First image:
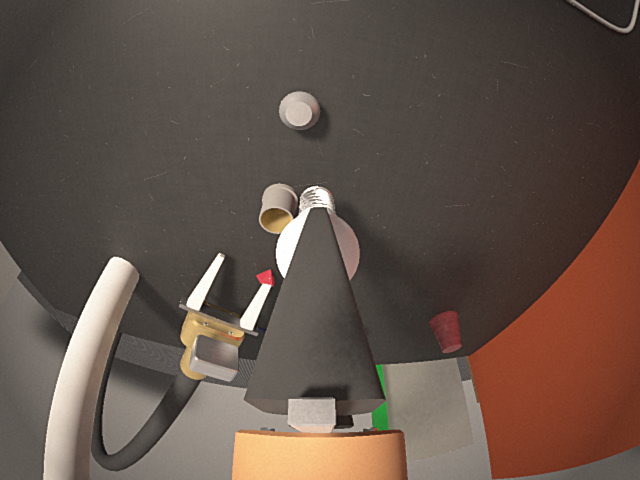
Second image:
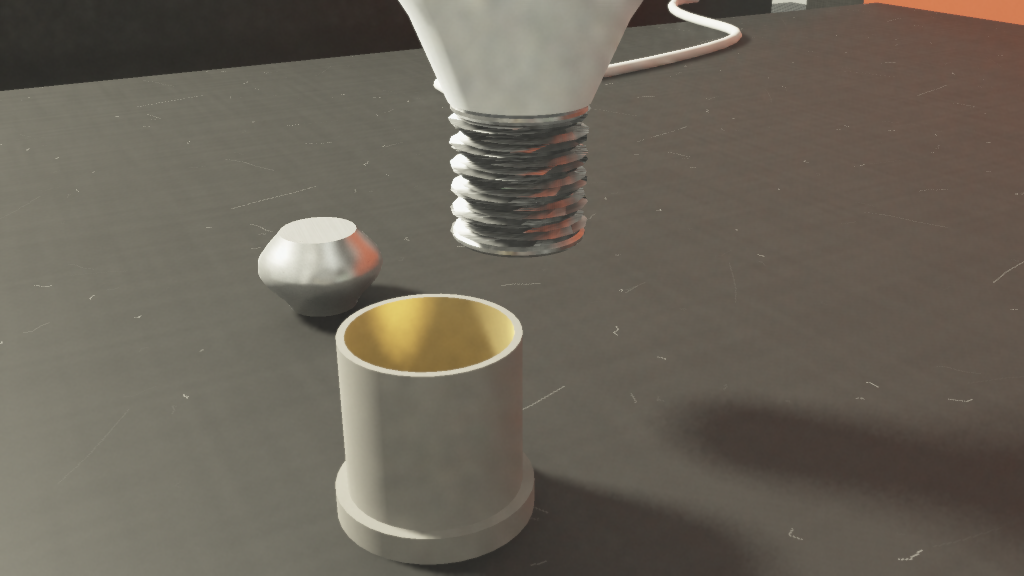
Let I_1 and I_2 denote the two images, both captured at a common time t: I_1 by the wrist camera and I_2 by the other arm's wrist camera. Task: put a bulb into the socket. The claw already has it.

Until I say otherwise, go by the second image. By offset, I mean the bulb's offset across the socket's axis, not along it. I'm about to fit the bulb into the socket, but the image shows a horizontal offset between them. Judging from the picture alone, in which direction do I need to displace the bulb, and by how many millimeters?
Left, 16 mm.
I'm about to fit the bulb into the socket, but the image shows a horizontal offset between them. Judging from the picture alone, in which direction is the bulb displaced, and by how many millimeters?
Right, 16 mm.
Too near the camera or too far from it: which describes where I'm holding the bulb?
Too far from it.
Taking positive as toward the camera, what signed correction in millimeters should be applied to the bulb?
+37 mm
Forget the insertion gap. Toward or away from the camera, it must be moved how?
Toward the camera
